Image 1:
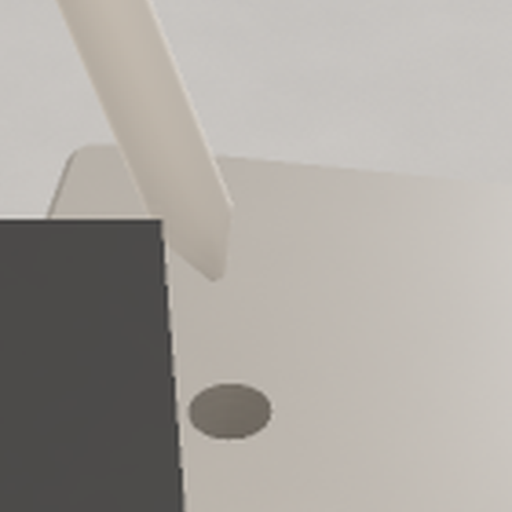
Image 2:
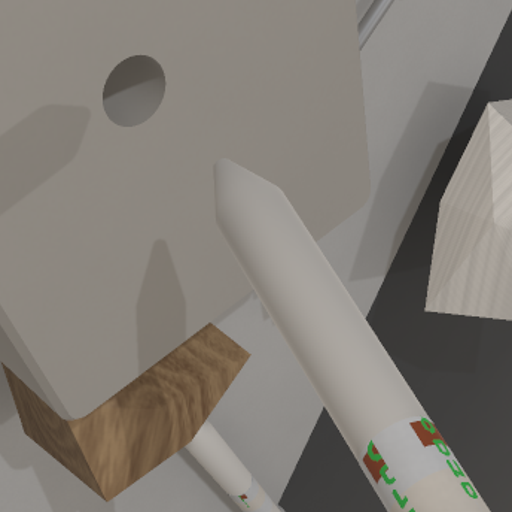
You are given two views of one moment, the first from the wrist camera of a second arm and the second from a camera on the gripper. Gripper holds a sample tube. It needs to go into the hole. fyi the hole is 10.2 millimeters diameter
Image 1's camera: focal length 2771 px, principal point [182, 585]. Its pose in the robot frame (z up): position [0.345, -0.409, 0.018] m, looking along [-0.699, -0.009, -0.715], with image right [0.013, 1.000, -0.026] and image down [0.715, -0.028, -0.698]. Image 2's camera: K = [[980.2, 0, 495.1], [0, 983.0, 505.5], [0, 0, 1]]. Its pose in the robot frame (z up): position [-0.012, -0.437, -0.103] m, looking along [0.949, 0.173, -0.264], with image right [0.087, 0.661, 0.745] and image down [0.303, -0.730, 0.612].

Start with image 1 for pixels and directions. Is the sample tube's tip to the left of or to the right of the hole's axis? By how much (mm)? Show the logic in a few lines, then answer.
Tip at [216, 273], hole at [229, 411]
Gap along the axis ≈ 20.0 mm
Pushed straight in, it lands at [219, 401]
Its miss has a component of 10.3 px to the left
Scale that way ≈ 8.19 px/mm
Offset = 10.3 / 8.19 = 1.3 mm
Final answer: Left, 1.3 mm
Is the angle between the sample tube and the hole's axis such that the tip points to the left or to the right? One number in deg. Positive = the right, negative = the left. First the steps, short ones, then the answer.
Tip at [216, 273]
30 mm back along its center line: [131, 69]
If it were straight, that would be at [211, 60]
The difference has a component of 80.0 px to the left
At about 9.12 px/mm, that's 80.0 / 9.12 = 8.8 mm
Its back end leans asin(8.8 / 30) = 17° that way, so its tip points to the right
Final answer: 17
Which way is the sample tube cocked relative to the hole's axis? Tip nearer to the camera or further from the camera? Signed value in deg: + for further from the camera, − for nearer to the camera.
-1
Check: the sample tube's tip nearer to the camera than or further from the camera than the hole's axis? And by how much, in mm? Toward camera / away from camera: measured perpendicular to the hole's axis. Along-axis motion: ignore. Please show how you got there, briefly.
Image 1: tip at [216, 273], hole at [229, 411]
Image 2: tip at [222, 165], hole at [134, 91]
Let g be the gap along the axis, d the offset away from image 1's camera, and s the offset to the right in image 1
s ≈ -1.3 mm
In image 1 it looks 16.1 mm out along the axis: 0.74 g + 0.67 d = 16.1
In image 2 it looks 12.9 mm out along the axis: 0.72 g - 0.66 d + 0.21 s = 12.9
Solving: g = 20.0 mm, d = 1.9 mm
Final answer: Further, 1.9 mm
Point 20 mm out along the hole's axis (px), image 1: [227, 283]
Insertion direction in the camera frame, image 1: [0.03, 0.70, 0.72]
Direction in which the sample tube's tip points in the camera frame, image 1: [0.32, 0.67, 0.67]
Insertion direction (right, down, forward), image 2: [-0.75, -0.61, 0.26]
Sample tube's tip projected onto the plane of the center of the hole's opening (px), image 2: [122, 88]
